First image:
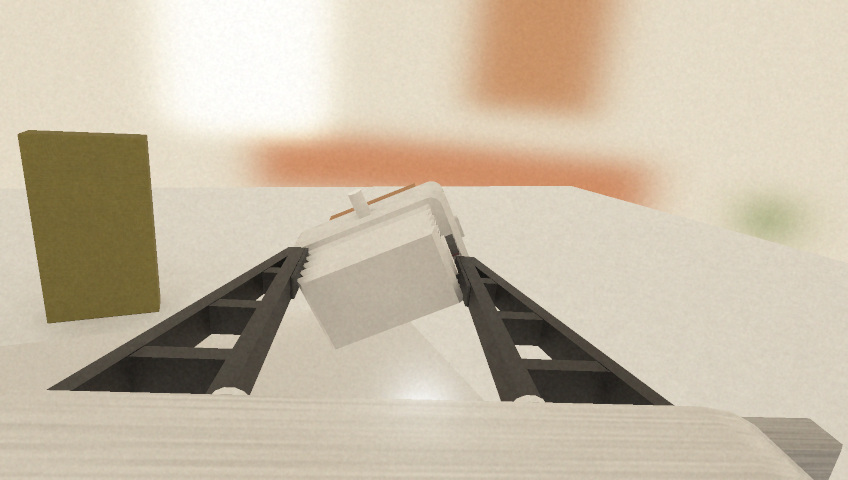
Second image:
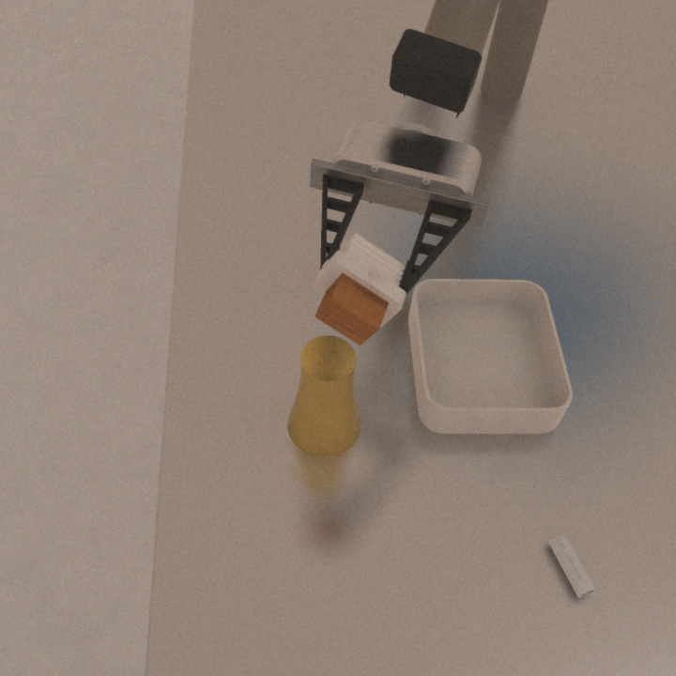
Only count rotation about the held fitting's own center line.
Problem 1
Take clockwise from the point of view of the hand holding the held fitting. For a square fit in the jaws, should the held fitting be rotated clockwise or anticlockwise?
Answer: clockwise

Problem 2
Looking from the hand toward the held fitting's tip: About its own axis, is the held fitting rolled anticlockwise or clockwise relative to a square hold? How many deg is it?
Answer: anticlockwise, 26°
